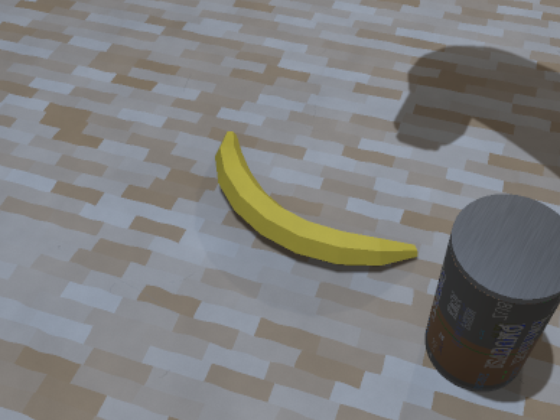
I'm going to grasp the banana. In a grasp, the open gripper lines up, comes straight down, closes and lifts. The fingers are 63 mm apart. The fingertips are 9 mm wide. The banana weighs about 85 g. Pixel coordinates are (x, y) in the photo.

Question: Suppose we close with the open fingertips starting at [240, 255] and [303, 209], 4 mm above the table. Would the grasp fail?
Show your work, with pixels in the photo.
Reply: Way in: clear.
The fingers overlap it by 21 mm from their tips.
Width at the pads: 30 mm
Once gripped, the pads press on it about 5° from head-on.
Weight: about 85 g
Center of mass: [284, 212], 12 mm horizontally from the middle of where it's gripped
The pads can hold that.
Answer: No.
